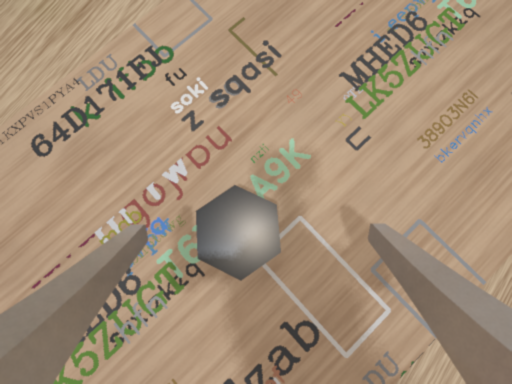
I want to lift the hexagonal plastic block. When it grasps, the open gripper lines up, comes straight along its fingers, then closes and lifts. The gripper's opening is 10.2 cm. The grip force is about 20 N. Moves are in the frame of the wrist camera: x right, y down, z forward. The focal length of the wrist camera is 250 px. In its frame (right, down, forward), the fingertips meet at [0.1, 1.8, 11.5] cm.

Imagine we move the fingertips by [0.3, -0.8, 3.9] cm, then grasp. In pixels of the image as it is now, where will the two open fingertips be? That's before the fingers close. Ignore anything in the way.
[180, 209] and [345, 208]

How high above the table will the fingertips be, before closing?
2.5 cm

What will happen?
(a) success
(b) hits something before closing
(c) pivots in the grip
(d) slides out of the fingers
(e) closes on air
e
